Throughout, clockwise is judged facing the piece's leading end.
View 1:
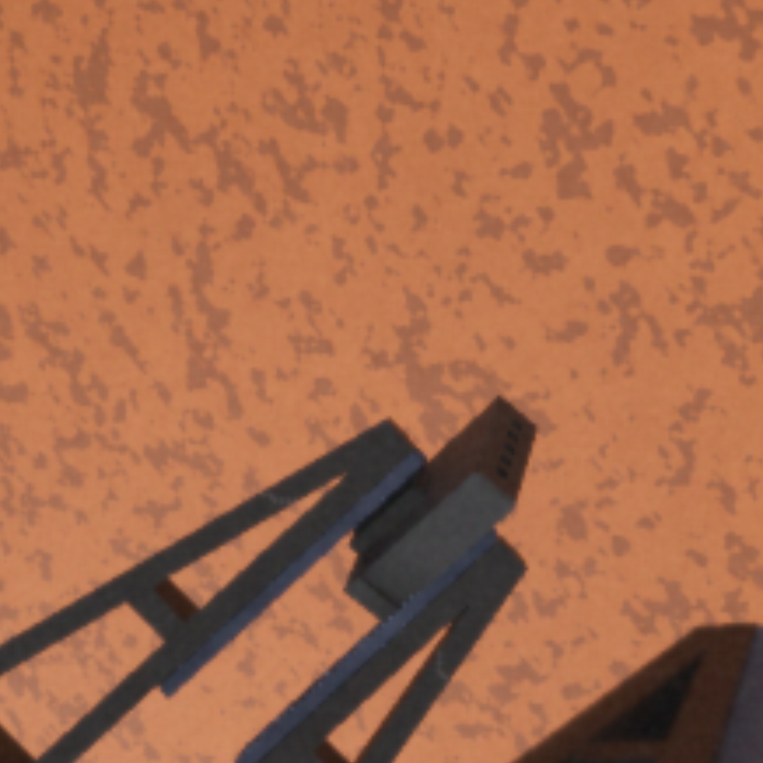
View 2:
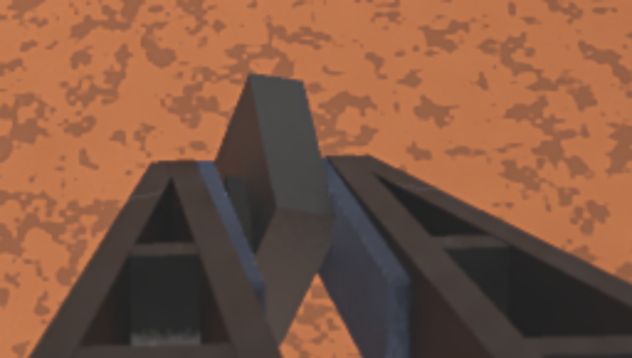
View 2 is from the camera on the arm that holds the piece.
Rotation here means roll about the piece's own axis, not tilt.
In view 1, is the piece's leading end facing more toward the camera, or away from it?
Toward

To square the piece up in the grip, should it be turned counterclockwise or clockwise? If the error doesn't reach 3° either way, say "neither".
Clockwise
